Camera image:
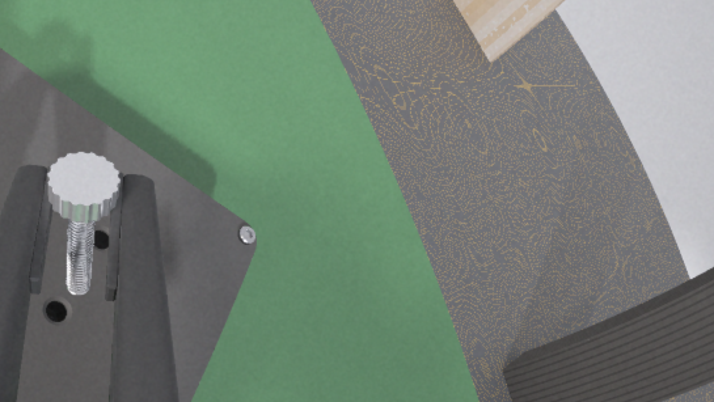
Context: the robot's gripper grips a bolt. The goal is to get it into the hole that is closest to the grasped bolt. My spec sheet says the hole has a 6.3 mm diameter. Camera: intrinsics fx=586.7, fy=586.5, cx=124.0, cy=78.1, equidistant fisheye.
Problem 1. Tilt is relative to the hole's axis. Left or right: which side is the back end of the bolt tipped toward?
Left

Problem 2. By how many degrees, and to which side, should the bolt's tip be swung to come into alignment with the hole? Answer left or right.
17 degrees, left

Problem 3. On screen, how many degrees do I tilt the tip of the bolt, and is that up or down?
15°, up

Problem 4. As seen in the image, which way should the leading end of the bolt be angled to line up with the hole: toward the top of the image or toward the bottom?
top

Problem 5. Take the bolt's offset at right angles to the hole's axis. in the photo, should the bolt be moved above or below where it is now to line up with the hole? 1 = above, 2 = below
2

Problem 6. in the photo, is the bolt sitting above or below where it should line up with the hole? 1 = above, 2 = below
1

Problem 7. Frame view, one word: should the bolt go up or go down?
down
